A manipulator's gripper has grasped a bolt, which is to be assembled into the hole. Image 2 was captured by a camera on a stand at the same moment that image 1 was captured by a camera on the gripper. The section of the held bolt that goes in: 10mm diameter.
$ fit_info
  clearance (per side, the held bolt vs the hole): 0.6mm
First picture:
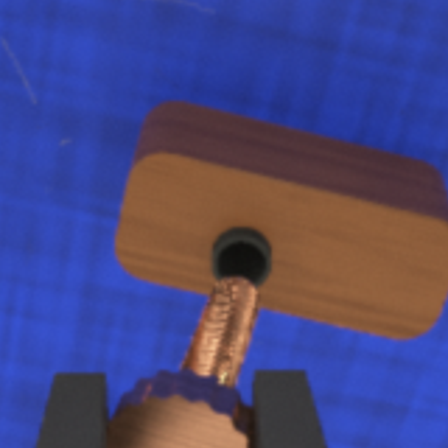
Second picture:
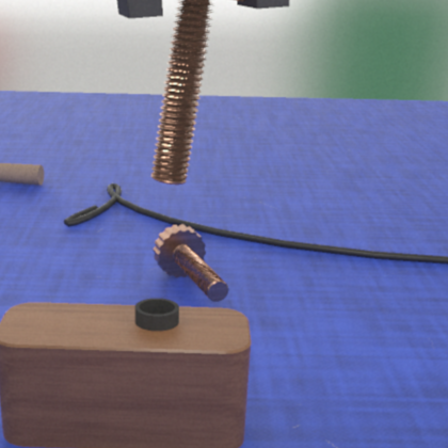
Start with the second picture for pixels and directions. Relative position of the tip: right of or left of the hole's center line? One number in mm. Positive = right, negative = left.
3
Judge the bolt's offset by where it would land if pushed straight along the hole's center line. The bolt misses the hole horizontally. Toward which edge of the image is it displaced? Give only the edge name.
right
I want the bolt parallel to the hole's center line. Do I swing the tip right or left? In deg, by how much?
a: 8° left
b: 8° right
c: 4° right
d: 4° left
b
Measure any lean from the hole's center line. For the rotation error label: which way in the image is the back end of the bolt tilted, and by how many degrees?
Right, 8°
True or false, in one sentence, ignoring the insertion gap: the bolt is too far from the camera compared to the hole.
False, it is not too far from the camera.
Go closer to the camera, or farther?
Farther.
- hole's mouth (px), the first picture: (241, 264)
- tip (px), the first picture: (236, 299)
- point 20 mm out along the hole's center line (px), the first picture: (239, 305)
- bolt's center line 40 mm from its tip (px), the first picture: (195, 411)
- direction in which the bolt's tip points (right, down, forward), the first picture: [0.19, -0.54, 0.82]
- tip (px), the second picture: (168, 179)
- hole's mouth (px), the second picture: (157, 306)
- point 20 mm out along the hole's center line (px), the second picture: (157, 246)
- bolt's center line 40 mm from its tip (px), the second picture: (192, 22)
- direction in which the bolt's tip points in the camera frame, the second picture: [-0.16, 0.88, 0.44]
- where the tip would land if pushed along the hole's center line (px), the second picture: (166, 325)
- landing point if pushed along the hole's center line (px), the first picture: (241, 206)
